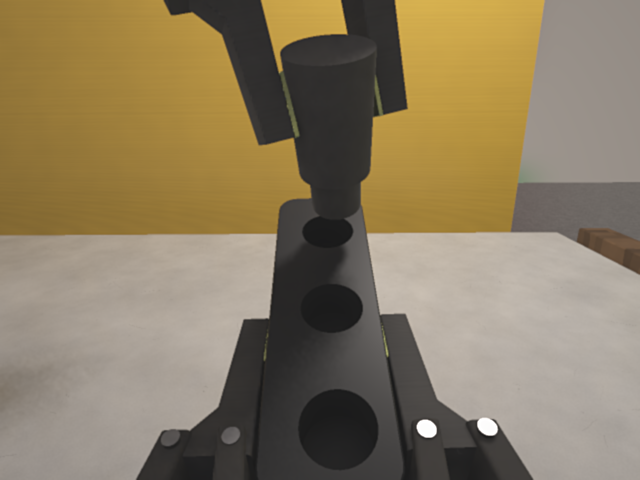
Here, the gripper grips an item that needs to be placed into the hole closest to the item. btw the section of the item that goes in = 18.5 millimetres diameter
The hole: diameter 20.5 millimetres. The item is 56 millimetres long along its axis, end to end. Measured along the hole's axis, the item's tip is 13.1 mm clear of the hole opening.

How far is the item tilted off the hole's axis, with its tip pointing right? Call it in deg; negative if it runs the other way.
2
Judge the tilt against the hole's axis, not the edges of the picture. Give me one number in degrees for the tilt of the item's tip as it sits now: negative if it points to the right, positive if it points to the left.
-2°
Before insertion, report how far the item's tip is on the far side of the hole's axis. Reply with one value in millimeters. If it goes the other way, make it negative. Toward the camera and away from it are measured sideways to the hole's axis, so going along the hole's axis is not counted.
-0.5
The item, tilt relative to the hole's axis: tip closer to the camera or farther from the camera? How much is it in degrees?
Farther, 1°
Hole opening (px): (327, 230)
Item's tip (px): (336, 204)
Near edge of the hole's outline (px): (327, 247)
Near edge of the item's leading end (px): (337, 219)
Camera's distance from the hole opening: 16.2 cm
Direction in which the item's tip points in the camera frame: [0.07, 0.74, 0.67]
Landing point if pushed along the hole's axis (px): (336, 231)
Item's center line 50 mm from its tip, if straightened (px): (336, 68)
